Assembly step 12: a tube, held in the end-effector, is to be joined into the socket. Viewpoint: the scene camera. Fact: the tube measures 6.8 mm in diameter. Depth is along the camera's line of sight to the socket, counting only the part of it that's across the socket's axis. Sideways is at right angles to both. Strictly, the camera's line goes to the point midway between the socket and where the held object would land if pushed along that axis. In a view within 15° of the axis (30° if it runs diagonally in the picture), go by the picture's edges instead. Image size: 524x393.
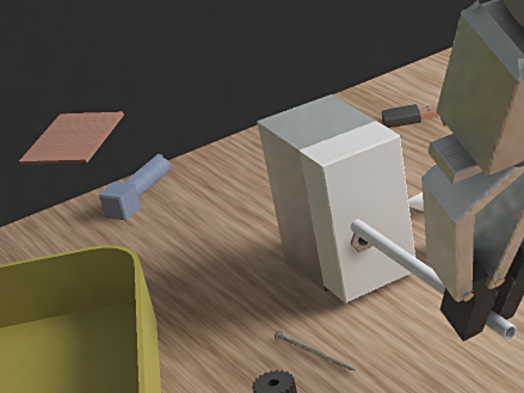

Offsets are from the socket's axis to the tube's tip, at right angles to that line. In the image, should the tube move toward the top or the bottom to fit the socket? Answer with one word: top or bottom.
bottom
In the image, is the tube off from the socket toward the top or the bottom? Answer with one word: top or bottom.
top
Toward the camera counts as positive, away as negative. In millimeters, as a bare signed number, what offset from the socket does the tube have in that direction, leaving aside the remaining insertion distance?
15.6
